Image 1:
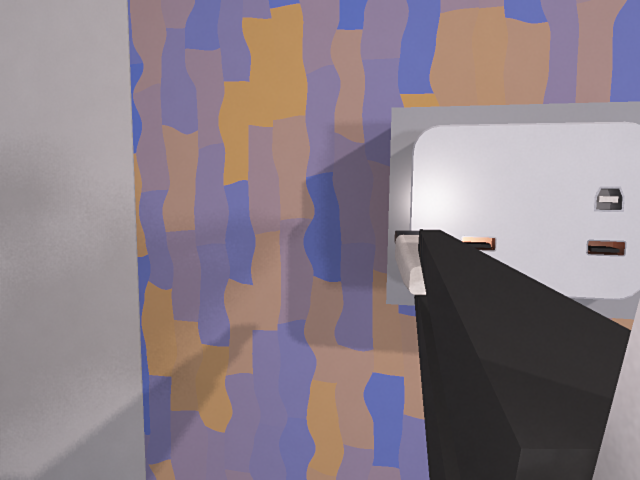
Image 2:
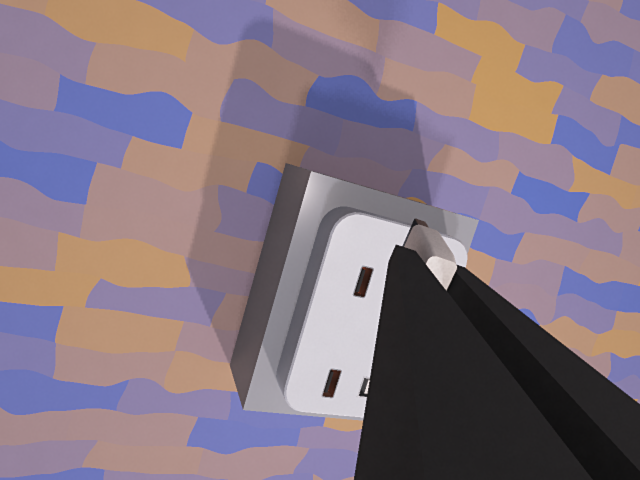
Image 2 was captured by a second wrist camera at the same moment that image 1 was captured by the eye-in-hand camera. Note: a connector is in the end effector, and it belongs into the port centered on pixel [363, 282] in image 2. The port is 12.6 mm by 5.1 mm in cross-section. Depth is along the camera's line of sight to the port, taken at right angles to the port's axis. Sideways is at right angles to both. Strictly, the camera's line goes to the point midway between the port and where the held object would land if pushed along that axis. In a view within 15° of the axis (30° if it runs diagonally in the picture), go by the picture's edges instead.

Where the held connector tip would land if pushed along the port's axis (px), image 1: x=412, y=232
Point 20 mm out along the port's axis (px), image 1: x=484, y=248
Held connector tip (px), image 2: x=413, y=234
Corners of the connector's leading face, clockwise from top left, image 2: x=414, y=217, x=425, y=221, x=412, y=250, x=401, y=246
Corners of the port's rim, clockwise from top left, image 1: x=462, y=236, x=495, y=237, x=495, y=250, x=462, y=249
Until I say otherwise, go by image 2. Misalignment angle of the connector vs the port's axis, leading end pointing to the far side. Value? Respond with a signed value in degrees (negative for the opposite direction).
12
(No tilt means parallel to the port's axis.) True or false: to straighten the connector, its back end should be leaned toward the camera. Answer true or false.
false
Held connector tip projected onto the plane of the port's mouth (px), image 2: x=389, y=223
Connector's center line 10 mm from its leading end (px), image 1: x=415, y=246
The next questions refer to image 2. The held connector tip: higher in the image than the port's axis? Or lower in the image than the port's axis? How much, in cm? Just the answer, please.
2.59 cm higher
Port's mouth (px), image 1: x=478, y=243
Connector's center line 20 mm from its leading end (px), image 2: x=423, y=255
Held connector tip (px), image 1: x=410, y=236
